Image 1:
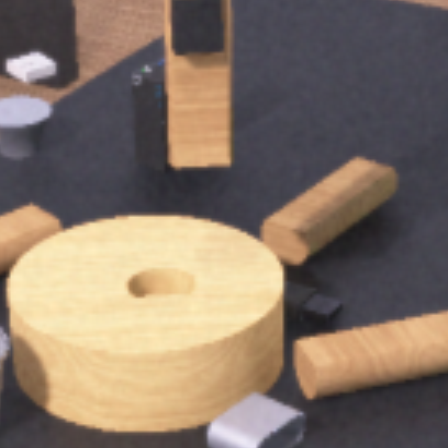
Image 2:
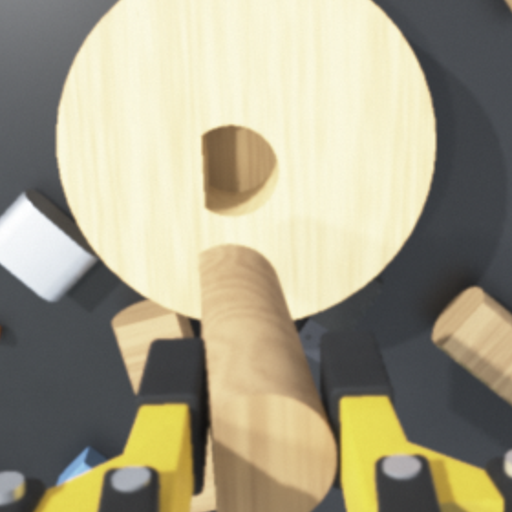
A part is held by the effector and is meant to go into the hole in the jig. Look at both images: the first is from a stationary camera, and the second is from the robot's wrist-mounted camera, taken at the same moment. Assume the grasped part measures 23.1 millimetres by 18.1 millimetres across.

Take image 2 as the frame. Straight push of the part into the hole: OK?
No. Tilt the part's tail end 4.9° to the left, pivoting on its tip. Shift the part 1.7 mm to the left and 15.9 mm toward the viewer. Then slide it straight in.
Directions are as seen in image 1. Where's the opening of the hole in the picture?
(161, 284)
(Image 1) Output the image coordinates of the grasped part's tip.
(201, 159)
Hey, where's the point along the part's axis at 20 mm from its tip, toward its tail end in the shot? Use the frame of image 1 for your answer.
(200, 106)
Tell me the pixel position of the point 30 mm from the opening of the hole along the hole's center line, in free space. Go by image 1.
(159, 213)
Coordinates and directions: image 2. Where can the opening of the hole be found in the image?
(231, 171)
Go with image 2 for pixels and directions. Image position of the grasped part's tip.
(229, 292)
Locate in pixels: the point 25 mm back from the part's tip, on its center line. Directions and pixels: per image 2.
(237, 338)
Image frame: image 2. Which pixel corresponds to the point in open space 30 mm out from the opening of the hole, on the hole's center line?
(229, 199)
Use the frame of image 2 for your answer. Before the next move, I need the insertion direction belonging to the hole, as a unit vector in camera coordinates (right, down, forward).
[-0.05, -0.27, 0.96]
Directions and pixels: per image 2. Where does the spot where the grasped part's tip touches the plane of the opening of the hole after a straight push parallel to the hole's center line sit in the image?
(233, 226)
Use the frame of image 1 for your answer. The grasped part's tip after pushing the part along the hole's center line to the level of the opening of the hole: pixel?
(204, 282)
